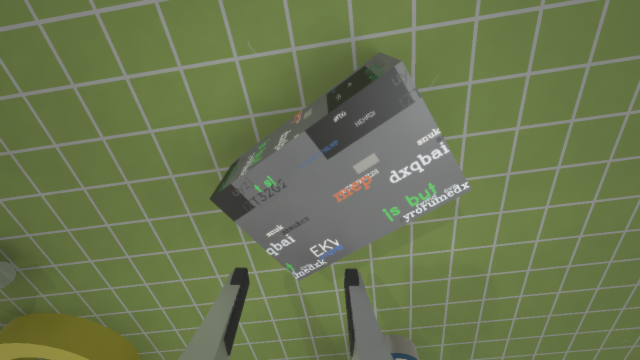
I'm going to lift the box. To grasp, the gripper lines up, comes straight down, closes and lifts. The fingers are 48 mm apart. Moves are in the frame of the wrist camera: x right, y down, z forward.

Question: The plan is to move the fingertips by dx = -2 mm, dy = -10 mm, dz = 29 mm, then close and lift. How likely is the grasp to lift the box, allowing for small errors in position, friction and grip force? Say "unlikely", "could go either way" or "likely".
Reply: unlikely

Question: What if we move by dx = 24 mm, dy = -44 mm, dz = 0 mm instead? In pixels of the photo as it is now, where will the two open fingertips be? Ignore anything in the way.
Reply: [297, 187] and [392, 188]

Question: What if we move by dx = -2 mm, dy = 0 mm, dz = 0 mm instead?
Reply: [244, 275] and [339, 276]

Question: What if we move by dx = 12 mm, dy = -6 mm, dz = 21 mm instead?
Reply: [278, 252] and [361, 253]

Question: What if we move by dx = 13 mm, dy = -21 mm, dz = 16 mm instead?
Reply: [279, 228] and [364, 229]
